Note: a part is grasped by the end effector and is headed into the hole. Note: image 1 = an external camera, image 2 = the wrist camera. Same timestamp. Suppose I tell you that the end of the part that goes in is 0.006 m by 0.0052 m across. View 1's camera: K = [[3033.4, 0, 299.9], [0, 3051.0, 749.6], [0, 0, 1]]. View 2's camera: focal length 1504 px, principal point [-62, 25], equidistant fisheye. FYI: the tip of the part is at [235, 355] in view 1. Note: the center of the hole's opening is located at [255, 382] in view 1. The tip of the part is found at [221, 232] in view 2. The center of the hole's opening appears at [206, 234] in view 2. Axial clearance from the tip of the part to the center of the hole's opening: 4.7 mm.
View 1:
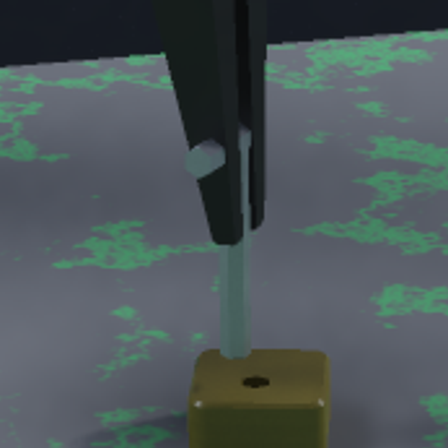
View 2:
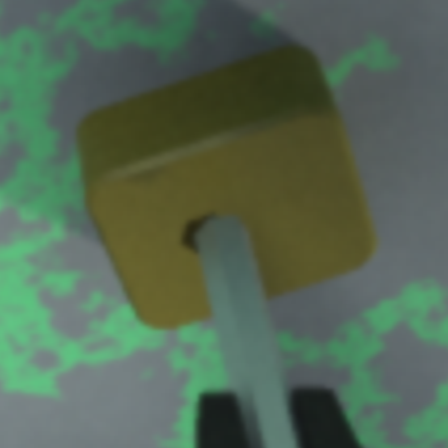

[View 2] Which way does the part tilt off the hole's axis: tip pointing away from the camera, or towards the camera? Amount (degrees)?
0°
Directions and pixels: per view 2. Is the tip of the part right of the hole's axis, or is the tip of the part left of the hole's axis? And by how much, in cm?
Right, 0.17 cm
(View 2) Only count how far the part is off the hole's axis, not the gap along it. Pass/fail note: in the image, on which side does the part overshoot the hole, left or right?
Right
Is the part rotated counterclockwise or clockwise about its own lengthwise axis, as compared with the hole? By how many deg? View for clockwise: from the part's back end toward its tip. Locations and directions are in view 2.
Clockwise, 21°
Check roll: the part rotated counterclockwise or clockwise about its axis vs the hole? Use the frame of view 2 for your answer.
Clockwise
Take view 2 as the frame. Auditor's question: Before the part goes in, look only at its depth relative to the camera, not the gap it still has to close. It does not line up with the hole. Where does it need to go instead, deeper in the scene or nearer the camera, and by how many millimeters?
Deeper in the scene, 4.1 mm
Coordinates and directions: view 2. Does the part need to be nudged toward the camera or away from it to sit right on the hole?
Away from it
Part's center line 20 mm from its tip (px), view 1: [234, 257]
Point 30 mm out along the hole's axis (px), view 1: [253, 234]
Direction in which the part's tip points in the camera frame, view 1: [0.00, 0.88, 0.47]
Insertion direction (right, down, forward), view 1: [0.00, 0.88, 0.47]
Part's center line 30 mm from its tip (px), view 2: [270, 437]
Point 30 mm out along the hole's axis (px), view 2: [251, 431]
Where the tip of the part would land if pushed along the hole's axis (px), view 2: [214, 205]
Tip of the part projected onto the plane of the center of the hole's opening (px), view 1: [236, 378]
